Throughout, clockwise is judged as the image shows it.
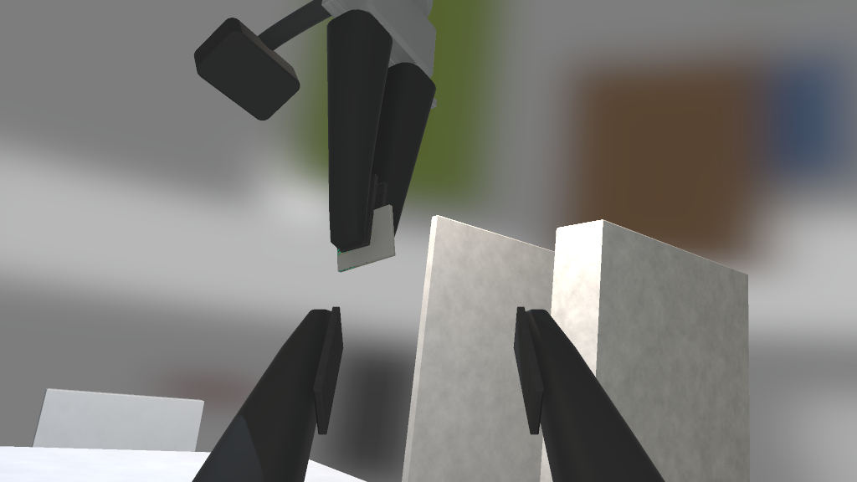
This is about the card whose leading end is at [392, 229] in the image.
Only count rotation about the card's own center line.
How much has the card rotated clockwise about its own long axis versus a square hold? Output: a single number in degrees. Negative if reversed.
-11
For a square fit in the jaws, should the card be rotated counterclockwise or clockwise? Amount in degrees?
Clockwise, 11°
